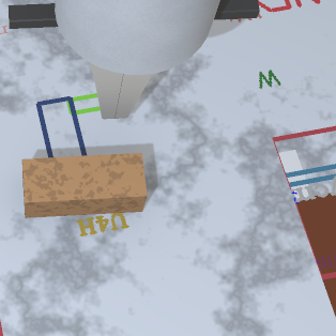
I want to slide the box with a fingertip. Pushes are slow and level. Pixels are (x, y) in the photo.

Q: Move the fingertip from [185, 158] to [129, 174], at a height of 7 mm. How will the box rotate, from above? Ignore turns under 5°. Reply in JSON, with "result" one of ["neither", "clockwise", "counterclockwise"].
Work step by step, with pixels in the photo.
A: In the photo, it goes mostly left.
The center of mass is at [82, 185].
The push's line passes through the center of mass.
Pushing left, through the center of mass, slides it with almost no turn.
Answer: {"result": "neither"}
